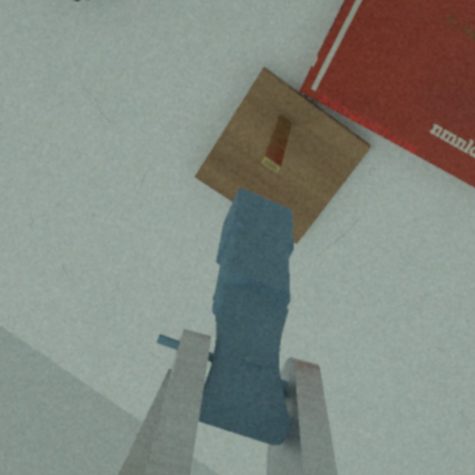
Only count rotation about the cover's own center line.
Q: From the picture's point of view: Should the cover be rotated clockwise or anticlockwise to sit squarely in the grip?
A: Anticlockwise

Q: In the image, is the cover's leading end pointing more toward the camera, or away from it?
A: Away

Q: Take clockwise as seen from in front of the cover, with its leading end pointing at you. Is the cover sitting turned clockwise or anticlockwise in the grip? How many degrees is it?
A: 6.4 degrees anticlockwise
